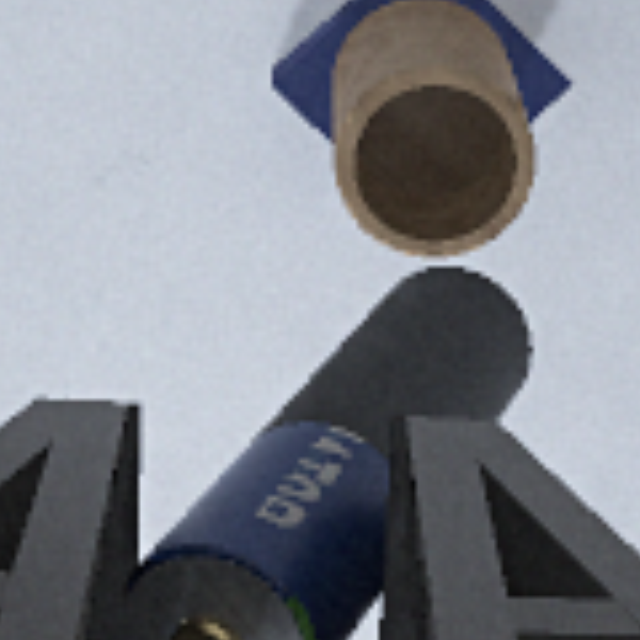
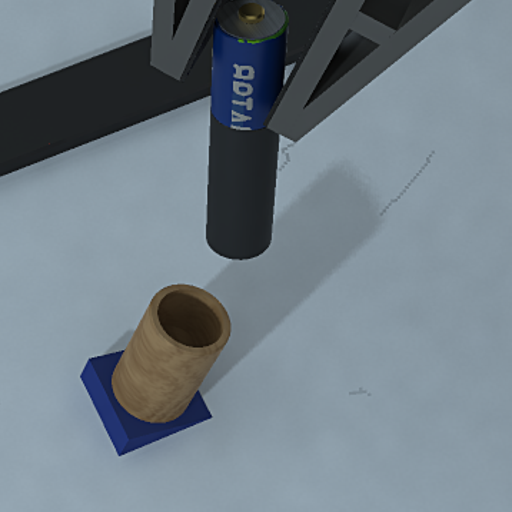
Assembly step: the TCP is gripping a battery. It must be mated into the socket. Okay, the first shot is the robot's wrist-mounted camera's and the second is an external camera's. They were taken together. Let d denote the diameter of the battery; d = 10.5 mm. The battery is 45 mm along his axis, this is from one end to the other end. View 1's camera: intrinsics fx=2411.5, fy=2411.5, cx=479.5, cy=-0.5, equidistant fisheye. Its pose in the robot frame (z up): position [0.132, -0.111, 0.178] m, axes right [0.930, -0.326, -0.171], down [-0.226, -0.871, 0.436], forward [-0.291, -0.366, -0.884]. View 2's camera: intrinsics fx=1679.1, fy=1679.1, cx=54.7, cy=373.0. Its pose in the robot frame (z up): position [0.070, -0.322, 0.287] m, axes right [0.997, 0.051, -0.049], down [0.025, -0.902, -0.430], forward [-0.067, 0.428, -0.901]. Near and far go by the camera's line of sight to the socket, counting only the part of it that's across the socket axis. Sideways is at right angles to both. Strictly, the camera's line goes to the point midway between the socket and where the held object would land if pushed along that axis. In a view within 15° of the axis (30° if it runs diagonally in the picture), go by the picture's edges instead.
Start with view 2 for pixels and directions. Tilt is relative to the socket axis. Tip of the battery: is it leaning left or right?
Right.

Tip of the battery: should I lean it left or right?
Left.

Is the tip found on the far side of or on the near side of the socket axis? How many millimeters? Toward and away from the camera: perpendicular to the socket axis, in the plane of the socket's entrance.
3.6 mm to the near side
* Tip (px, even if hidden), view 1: (454, 341)
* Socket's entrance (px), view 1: (435, 164)
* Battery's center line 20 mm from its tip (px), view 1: (361, 459)
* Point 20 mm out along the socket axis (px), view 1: (449, 249)
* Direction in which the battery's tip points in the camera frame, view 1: [0.25, -0.21, 0.95]
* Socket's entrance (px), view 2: (190, 318)
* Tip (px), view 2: (238, 238)
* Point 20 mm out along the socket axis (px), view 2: (229, 251)
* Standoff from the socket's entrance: 27.7 mm
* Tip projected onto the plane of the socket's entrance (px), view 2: (183, 332)
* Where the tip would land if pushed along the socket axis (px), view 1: (433, 210)
